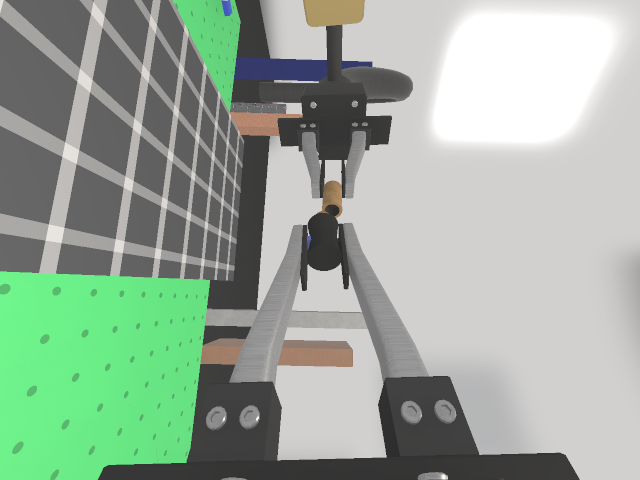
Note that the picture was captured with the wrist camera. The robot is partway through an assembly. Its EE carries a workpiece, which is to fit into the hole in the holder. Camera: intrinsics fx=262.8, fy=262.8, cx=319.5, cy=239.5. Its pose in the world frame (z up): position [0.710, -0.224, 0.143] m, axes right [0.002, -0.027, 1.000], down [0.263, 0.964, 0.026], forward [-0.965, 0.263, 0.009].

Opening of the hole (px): (332,210)
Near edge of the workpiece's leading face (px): (322,211)
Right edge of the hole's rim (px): (339,210)
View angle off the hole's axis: 37°
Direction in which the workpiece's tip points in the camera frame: [-0.01, -0.63, 0.77]
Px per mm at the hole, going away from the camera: 1.4
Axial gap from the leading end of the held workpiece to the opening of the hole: 5.9 mm
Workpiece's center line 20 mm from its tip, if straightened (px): (320,241)
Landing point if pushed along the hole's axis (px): (323,210)
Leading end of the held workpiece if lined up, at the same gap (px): (331,217)

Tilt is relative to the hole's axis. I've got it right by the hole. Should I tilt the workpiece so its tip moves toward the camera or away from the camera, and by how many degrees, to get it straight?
Tip toward the camera, 4°

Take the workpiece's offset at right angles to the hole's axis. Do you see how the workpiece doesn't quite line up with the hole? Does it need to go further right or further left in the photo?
It needs to go further right.

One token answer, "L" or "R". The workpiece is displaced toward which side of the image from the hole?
L

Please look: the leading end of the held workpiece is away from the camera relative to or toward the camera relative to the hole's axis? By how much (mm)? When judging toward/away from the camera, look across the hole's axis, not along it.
0.3 mm away

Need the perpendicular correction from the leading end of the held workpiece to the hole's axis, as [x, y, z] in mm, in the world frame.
[0.3, -0.2, 5.1]

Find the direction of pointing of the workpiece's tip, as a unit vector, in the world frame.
[-0.91, -0.41, -0.02]

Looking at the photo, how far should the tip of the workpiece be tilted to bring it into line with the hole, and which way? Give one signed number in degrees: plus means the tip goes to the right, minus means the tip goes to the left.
4°

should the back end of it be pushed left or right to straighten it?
left
